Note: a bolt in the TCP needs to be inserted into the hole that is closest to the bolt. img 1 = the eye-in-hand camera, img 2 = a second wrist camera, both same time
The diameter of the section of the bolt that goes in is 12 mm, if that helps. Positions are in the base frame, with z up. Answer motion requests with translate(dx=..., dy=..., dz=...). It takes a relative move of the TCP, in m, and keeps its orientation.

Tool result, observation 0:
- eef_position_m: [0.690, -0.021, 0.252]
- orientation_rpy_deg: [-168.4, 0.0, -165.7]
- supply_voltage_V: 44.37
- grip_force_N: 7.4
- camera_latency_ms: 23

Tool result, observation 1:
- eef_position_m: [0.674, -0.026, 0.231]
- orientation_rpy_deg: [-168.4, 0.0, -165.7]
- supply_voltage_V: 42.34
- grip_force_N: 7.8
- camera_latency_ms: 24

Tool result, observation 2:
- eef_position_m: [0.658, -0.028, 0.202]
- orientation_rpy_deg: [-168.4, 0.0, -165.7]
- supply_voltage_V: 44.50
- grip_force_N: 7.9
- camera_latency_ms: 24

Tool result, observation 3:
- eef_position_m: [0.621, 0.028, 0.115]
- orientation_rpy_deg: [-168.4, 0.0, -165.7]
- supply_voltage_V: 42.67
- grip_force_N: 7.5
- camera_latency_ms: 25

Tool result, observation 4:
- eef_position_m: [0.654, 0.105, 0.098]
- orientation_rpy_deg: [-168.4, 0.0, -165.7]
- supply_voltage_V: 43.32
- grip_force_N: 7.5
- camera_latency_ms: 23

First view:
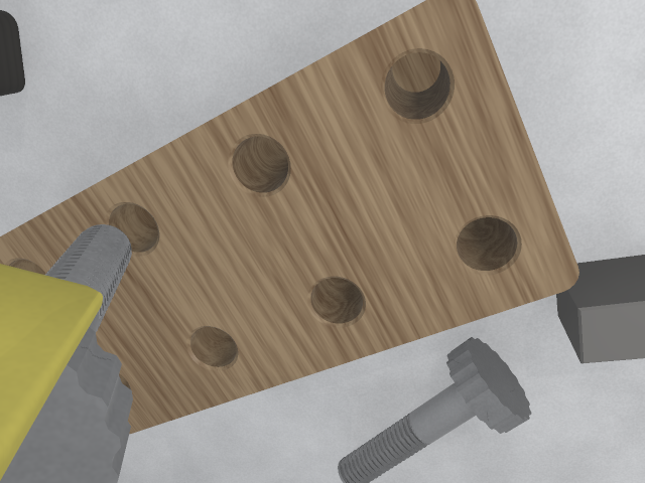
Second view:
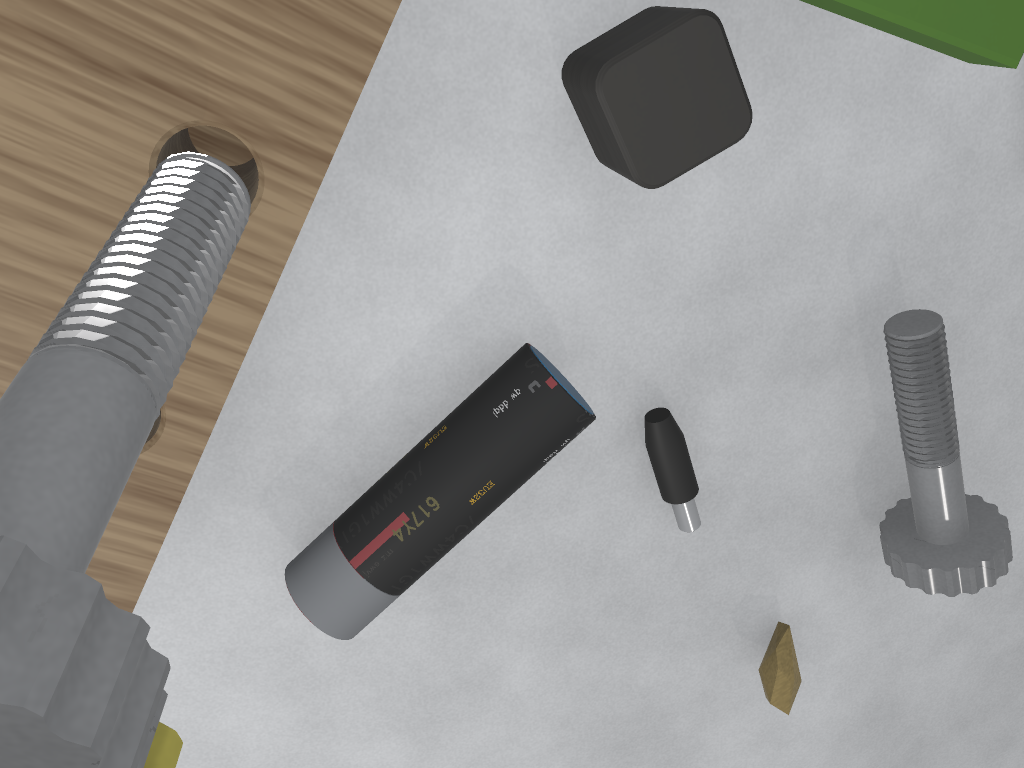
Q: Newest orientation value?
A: [-168.4, 0.0, -165.7]
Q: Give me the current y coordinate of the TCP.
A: 0.105 m
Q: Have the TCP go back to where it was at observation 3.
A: translate(dx=-0.033, dy=-0.077, dz=0.017)
